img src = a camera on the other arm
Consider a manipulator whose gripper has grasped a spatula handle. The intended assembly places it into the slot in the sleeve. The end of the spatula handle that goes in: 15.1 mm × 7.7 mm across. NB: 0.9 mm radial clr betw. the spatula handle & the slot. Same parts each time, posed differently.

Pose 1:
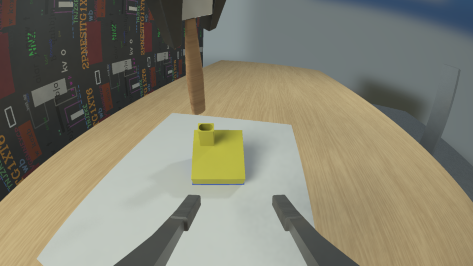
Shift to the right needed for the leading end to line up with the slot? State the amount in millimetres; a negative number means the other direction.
5.8

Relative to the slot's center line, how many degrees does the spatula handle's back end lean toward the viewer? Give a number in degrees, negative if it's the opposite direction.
2

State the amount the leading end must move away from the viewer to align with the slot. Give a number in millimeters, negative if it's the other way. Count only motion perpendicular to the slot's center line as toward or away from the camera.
-3.5
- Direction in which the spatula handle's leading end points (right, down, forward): [-0.09, 0.47, 0.88]

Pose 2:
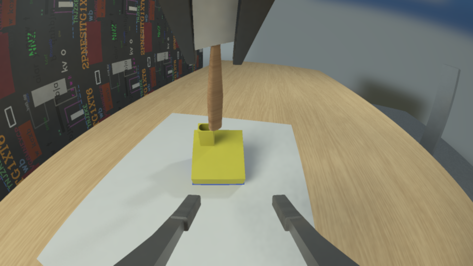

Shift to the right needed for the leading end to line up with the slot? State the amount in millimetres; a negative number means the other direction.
-11.0

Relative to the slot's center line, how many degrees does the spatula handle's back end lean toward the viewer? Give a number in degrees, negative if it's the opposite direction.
0

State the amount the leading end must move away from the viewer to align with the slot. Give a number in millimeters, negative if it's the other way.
7.4
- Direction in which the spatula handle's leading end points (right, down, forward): [-0.09, 0.50, 0.86]

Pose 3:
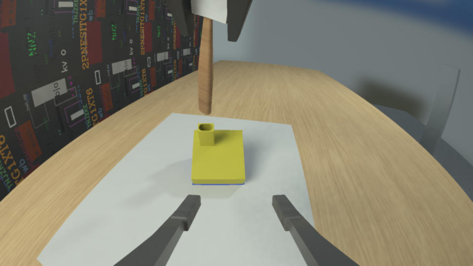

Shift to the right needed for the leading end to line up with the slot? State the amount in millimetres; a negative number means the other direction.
-0.5

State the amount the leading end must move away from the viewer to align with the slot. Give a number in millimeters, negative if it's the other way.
-4.7
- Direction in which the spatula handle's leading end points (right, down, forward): [-0.14, 0.50, 0.86]

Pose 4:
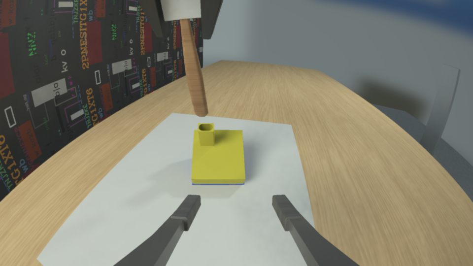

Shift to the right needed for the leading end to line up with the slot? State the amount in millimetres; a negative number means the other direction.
2.8

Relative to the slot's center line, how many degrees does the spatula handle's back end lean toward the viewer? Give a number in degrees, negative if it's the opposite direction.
-5

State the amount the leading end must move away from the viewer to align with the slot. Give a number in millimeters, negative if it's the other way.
-4.1
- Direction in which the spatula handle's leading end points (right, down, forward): [-0.01, 0.56, 0.83]

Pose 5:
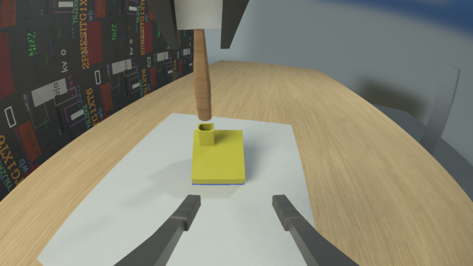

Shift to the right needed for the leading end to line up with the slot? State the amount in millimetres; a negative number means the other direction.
0.0

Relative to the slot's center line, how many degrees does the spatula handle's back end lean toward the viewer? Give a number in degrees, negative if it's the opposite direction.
0

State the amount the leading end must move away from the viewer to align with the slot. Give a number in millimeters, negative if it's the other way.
0.0
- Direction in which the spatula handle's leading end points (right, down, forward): [-0.09, 0.50, 0.86]

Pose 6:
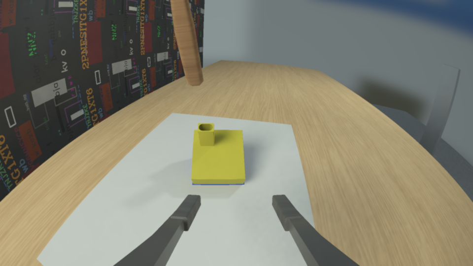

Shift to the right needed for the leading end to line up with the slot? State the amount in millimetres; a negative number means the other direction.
5.5

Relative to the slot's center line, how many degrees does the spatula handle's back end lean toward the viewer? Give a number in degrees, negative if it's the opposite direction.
-5

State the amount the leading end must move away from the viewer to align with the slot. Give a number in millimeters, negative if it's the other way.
-2.8
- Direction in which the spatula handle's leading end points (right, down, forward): [0.02, 0.55, 0.83]

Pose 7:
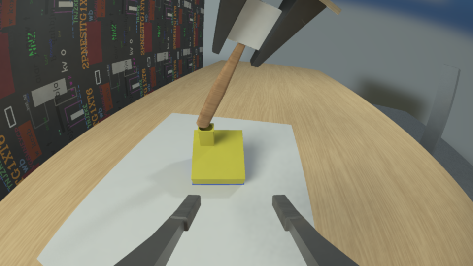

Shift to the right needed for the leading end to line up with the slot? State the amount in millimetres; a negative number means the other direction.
5.0

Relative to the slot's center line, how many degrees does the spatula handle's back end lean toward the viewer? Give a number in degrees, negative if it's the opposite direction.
-6

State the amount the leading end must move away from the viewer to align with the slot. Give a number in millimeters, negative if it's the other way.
-1.2
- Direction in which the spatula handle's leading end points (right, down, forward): [-0.41, 0.58, 0.70]

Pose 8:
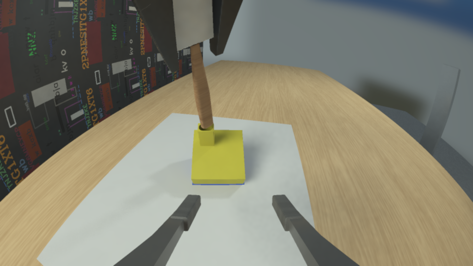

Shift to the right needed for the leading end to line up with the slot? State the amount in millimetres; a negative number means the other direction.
-2.2

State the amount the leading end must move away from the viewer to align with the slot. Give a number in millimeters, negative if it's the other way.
1.7
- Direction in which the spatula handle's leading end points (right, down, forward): [-0.03, 0.49, 0.87]
